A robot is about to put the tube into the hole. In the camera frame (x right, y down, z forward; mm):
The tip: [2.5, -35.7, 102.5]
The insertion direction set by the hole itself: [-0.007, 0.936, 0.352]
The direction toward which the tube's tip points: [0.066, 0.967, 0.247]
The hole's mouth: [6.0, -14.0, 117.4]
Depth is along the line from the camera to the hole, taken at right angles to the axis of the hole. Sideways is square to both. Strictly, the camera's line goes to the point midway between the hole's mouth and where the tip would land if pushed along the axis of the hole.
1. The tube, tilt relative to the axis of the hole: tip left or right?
right

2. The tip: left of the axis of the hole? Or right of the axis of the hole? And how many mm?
3.5 mm left

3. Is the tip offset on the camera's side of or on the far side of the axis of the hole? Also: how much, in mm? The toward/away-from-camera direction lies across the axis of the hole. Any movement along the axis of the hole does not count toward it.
6.5 mm to the camera's side

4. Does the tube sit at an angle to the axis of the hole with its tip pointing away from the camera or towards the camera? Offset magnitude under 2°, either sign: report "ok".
towards
